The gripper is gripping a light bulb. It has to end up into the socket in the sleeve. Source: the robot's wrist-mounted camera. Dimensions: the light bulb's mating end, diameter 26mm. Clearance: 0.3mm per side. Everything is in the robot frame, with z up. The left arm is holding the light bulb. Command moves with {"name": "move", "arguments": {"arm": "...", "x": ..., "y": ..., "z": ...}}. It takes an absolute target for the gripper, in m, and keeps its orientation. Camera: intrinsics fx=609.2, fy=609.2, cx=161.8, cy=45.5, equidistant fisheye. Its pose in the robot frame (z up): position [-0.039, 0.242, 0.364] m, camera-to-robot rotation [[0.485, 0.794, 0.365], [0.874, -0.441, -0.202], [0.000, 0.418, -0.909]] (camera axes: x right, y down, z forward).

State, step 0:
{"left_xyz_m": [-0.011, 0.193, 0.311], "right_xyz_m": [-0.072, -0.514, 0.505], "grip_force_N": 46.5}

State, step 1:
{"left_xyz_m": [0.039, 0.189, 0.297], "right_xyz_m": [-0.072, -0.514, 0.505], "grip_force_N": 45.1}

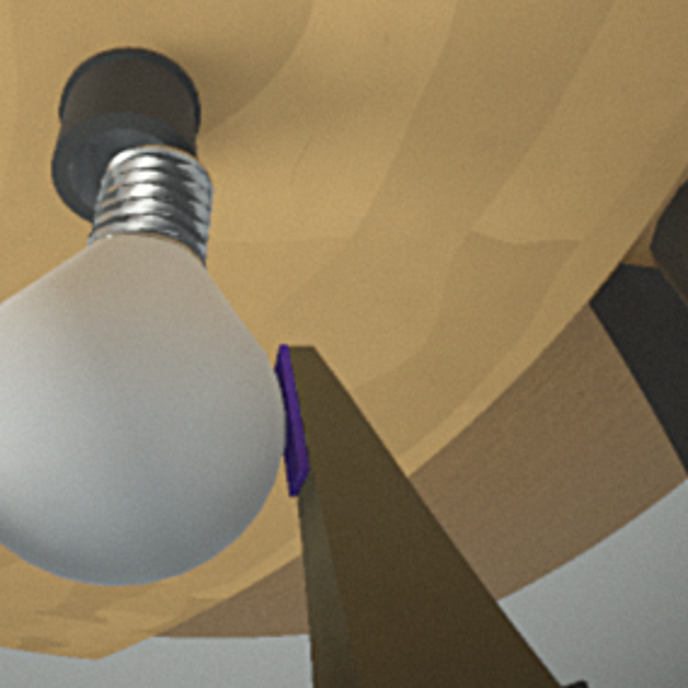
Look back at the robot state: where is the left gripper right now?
[0.039, 0.189, 0.297]
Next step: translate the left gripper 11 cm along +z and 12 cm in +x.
{"name": "move", "arguments": {"arm": "left", "x": 0.159, "y": 0.189, "z": 0.407}}
